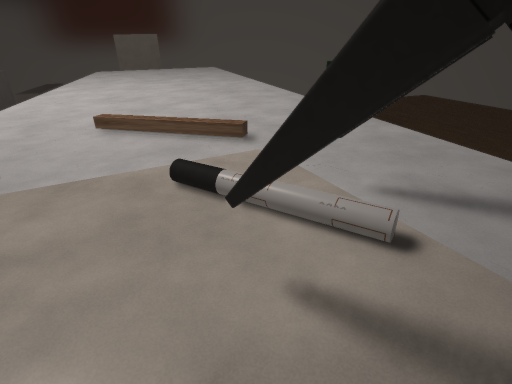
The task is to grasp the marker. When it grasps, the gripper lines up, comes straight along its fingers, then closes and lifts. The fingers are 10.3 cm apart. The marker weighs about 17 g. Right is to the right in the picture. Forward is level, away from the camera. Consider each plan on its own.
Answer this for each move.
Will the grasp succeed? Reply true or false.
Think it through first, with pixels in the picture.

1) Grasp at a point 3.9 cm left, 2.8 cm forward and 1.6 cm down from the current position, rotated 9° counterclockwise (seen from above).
Open fingertips: [172, 206] and [262, 146]
Their height above the table: 1.6 cm
Way in: clear.
The fingers overlap it by 0.2 cm from their tips.
They meet a corner or a slope.
That's too steep for friction to hold.
Answer: false

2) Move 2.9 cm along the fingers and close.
Open fingertips: [201, 229] and [305, 161]
Their height above the table: 1.2 cm
Way in: clear.
The fingers overlap it by 0.9 cm from their tips.
Width at the pads: 1.4 cm
Once gripped, the pads press on it about 20° from head-on.
Weight: about 17 g
Center of mass: [264, 192]
The pads can hold that.
Answer: true

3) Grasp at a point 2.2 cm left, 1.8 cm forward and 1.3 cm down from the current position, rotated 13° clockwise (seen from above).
Open fingertips: [175, 201] and [311, 151]
Their height above the table: 1.9 cm
Way in: clear.
Between the pads: nothing. They close 0.2 cm to the side of it.
Answer: false

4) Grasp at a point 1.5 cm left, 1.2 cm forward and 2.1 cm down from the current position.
Open fingertips: [206, 230] and [308, 162]
Their height above the table: 1.1 cm
Way in: clear.
The fingers overlap it by 1.0 cm from their tips.
Width at the pads: 1.5 cm
Once gripped, the pads press on it about 15° from head-on.
Weight: about 17 g
Center of mass: [264, 192]
The pads can hold that.
Answer: true

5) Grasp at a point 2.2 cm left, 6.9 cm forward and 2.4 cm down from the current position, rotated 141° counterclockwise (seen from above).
Open fingertips: [185, 168] and [319, 152]
Their height above the table: 0.8 cm
Way in: a finger hits the marker at [184, 161].
Answer: false

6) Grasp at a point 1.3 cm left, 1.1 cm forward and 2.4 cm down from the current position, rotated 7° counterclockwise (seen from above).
Open fingertips: [222, 240] and [303, 164]
Their height above the table: 0.9 cm
Way in: clear.
The fingers overlap it by 1.3 cm from their tips.
Width at the pads: 1.5 cm
Once gripped, the pads press on it about 5° from head-on.
Weight: about 17 g
Center of mass: [264, 192]
The pads can hold that.
Answer: true

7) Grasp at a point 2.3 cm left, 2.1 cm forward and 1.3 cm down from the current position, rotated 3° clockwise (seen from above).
Open fingertips: [185, 202] and [298, 146]
Their height above the table: 2.0 cm
Way in: clear.
Between the pads: nothing. They close 0.3 cm to the side of it.
Answer: false

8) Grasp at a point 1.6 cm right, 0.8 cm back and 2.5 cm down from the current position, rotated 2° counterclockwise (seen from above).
Open fingertips: [283, 267] and [358, 177]
Their height above the table: 0.7 cm
Way in: clear.
The fingers overlap it by 1.6 cm from their tips.
Width at the pads: 1.5 cm
Once gripped, the pads press on it head-on.
Weight: about 17 g
Center of mass: [264, 192]
The pads can hold that.
Answer: true
